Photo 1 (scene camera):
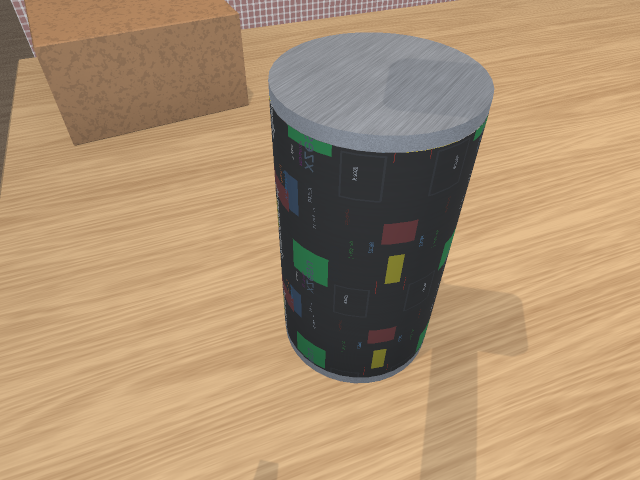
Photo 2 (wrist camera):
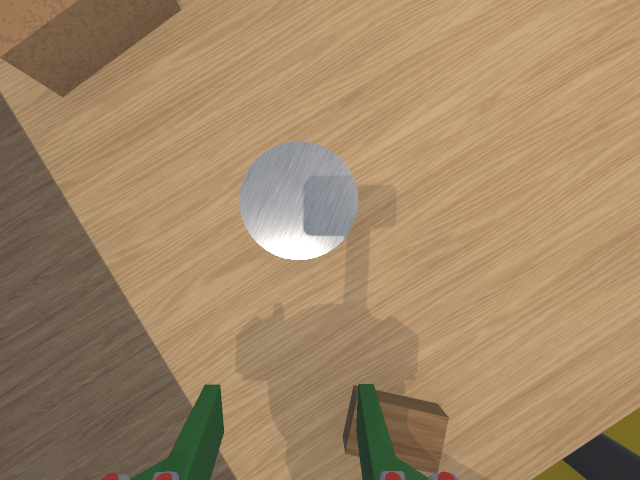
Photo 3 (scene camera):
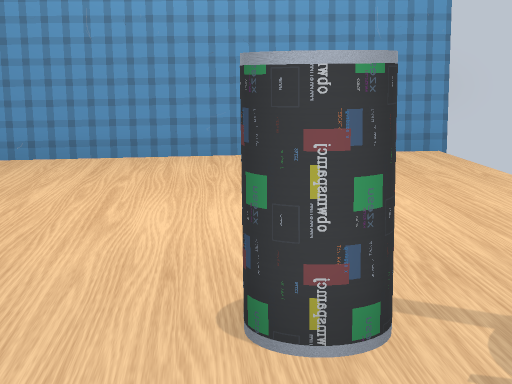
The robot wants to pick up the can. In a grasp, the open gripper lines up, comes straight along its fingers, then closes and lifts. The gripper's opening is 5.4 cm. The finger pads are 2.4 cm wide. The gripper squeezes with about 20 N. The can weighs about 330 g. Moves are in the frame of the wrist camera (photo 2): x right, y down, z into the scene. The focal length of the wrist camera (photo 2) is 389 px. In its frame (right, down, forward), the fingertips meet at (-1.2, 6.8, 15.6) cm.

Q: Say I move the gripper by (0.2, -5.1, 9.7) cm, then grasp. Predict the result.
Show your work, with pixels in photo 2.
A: Open fingertips: (263, 265) and (346, 265)
Their height above the table: 8.3 cm
Way in: clear.
The fingers overlap it by 2.1 cm from their tips.
They meet a corner or a slope.
That's too steep for friction to hold.
Answer: It slips out as the fingers close.
